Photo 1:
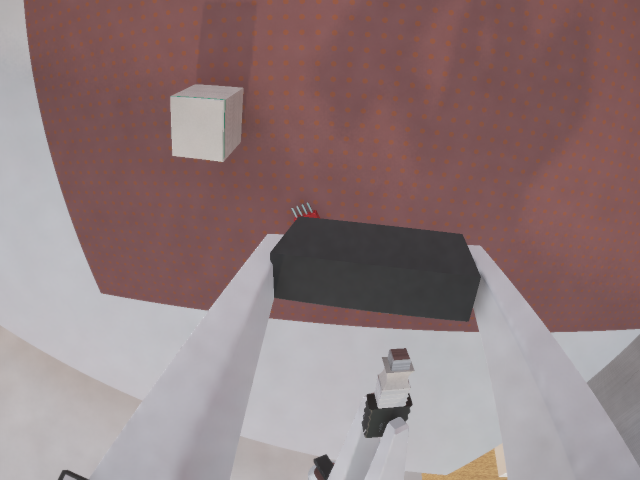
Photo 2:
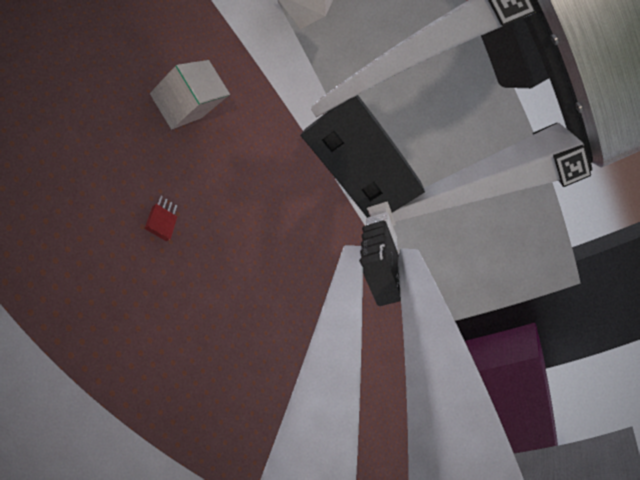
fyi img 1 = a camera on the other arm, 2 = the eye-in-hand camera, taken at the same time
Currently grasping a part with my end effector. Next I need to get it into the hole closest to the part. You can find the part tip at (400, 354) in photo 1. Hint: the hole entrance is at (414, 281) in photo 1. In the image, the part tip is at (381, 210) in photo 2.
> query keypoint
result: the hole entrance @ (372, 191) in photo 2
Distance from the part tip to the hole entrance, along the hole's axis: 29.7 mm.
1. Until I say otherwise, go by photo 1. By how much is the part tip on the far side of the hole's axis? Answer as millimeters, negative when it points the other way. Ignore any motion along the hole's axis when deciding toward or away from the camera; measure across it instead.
-4.8
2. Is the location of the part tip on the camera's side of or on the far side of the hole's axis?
camera's side
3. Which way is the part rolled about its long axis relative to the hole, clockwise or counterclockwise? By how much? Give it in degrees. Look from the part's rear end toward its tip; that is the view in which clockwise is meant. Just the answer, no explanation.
15° clockwise
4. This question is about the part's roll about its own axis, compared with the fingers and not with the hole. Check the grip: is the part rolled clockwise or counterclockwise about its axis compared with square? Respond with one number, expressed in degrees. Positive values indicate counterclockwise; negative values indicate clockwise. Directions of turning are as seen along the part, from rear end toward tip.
24
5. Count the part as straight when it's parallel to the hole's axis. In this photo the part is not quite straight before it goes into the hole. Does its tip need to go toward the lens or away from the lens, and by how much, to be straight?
Away from the lens, 3°
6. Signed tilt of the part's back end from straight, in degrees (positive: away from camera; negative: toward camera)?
+3°
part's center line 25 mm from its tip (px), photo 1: (390, 395)
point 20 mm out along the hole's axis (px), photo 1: (405, 327)
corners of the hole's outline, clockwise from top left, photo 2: (361, 190), (373, 181), (382, 193), (370, 201)
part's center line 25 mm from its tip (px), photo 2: (381, 240)
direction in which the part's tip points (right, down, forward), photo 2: [0.14, -0.52, 0.84]
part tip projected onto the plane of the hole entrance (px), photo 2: (378, 185)
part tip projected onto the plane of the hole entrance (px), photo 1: (413, 288)
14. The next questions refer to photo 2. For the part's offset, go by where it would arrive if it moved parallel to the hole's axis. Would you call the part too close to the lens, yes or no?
Yes
